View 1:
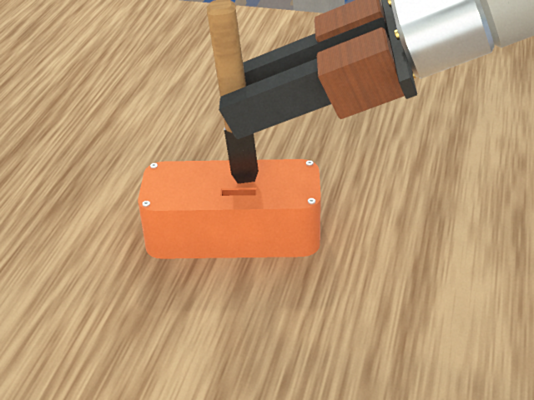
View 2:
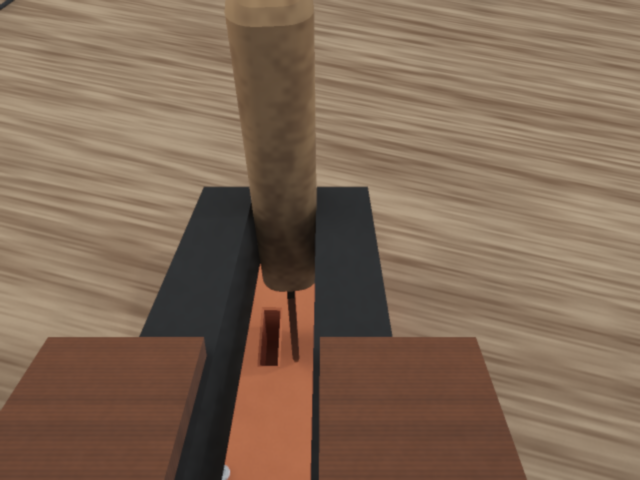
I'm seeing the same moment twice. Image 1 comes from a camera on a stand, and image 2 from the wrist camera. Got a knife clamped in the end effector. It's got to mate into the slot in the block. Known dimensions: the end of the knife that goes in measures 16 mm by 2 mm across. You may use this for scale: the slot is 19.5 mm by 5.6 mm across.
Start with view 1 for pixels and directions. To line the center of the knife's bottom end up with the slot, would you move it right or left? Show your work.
Tip at (246, 182), slot at (238, 191)
Gap along the axis ≈ 0.5 mm
Pushed straight in, it lands at (246, 183)
Its miss has a component of 8.0 px right
Scale that way ≈ 1.72 px/mm
Offset = 8.0 / 1.72 = 4.7 mm
So: left
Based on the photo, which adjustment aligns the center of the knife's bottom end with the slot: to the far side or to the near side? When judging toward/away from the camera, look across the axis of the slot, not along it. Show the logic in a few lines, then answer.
View 1: tip at (246, 182), slot at (238, 191)
View 2: tip at (295, 347), slot at (270, 336)
Let g be the gap along the axis, d the offset away from view 1's camera, and s the offset to the right in view 1
s ≈ 4.7 mm
In view 1 it looks 5.2 mm out along the axis: 0.79 g + 0.61 d = 5.2
In view 2 it looks 7.5 mm across the axis (right is positive): 1.0 d - 0.07 s = 7.5
Solving: g = 0.5 mm, d = 7.8 mm
So: near side
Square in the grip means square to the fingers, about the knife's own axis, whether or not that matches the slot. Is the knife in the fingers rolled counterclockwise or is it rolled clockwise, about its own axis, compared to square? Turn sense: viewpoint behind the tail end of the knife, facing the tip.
counterclockwise
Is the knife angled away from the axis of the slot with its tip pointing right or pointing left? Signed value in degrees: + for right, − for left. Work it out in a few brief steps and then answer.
Tip at (246, 182)
50 mm back along its center line: (236, 111)
If it were straight, that would be at (242, 109)
The difference has a component of 6.2 px left
At about 1.83 px/mm, that's 6.2 / 1.83 = 3.4 mm
Its tail end leans asin(3.4 / 50) = 4° that way, so its tip points right
So: +4
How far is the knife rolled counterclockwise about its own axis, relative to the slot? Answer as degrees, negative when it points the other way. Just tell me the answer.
+5
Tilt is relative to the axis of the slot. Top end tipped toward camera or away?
toward
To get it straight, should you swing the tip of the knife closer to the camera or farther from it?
closer
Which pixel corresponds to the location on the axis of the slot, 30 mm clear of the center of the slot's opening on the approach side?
(236, 149)
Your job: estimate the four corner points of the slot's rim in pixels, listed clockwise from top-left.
(222, 189), (255, 188), (255, 194), (221, 194)
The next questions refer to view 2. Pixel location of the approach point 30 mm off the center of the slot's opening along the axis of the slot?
(266, 287)
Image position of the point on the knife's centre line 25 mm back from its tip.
(292, 303)
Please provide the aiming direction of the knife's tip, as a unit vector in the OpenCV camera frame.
[0.00, 0.64, 0.77]
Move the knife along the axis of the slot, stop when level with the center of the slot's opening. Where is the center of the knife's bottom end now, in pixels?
(295, 348)
